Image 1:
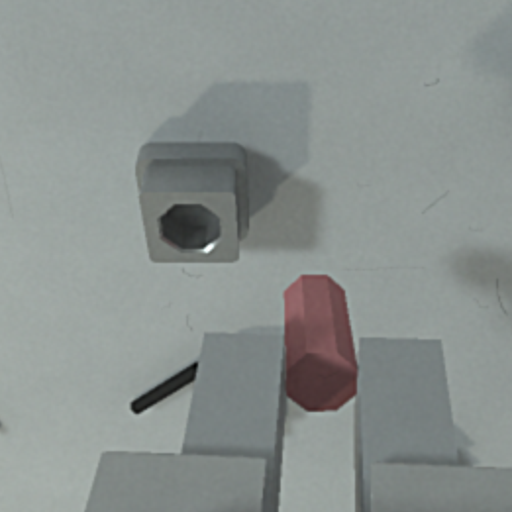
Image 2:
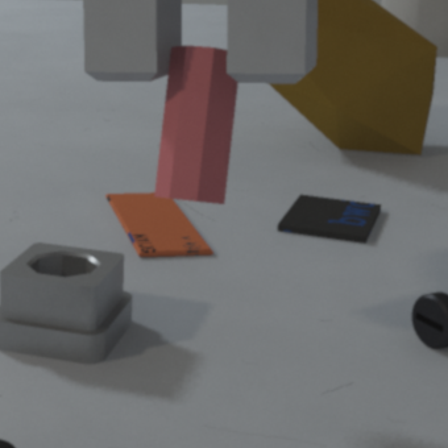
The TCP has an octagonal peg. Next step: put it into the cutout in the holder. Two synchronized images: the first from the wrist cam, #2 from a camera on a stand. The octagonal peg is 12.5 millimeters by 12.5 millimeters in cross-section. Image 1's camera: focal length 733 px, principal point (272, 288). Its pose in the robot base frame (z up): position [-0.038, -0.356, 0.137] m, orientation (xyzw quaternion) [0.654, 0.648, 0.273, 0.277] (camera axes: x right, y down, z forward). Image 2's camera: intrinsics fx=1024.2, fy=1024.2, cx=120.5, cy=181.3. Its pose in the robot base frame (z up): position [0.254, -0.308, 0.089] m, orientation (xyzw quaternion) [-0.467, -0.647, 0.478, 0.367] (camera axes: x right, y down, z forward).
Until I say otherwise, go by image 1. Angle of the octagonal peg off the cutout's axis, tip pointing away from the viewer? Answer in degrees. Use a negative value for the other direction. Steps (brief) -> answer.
Tip at (314, 301)
20 mm back along its center line: (319, 356)
If it were straight, that would be at (318, 378)
The difference has a component of 19.2 px toward the viewer
At about 3.37 px/mm, that's 19.2 / 3.37 = 5.7 mm
Its back end leans asin(5.7 / 20) = 17° that way, so its tip points away from the viewer
Final answer: 17

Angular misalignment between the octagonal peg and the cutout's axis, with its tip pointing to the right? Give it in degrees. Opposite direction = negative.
1
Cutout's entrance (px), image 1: (190, 229)
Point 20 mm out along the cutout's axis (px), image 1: (182, 294)
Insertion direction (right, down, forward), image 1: [0.00, -0.72, 0.70]
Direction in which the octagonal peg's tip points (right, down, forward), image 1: [0.00, -0.49, 0.87]
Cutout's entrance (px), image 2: (63, 263)
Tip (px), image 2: (189, 200)
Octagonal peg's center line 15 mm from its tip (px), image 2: (198, 121)
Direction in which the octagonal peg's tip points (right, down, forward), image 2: [-0.11, 0.99, 0.00]
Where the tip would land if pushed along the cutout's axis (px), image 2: (185, 288)
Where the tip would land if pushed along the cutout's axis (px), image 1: (311, 243)
